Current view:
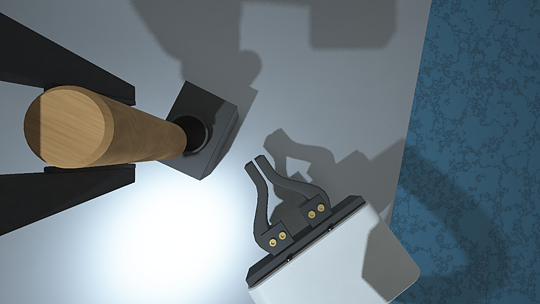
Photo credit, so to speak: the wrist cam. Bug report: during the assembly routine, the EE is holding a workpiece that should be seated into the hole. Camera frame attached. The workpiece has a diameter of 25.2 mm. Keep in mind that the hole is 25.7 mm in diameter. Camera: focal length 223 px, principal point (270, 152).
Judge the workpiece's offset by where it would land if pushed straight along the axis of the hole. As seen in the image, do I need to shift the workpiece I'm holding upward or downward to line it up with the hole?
upward
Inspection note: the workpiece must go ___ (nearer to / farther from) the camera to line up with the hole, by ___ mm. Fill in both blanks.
Nearer to, 10 mm
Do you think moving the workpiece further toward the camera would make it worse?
No
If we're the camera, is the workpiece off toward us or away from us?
away from us
